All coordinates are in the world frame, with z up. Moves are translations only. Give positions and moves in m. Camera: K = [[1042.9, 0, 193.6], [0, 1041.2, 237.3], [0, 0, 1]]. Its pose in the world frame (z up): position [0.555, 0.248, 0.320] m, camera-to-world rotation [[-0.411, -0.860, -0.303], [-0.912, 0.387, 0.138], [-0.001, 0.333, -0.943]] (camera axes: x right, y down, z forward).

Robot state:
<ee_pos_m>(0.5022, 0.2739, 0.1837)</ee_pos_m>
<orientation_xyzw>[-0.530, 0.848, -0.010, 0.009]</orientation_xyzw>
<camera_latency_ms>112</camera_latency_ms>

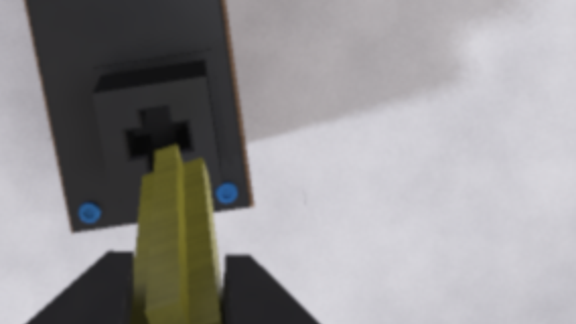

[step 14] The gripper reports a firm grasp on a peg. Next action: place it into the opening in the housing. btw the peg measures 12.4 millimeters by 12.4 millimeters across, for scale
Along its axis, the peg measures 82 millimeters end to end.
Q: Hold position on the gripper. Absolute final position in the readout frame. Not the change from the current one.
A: (0.5022, 0.2739, 0.1837)
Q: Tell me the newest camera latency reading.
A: 112 ms
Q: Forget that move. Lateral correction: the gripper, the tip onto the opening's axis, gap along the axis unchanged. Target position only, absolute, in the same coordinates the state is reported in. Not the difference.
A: (0.5040, 0.2780, 0.1837)
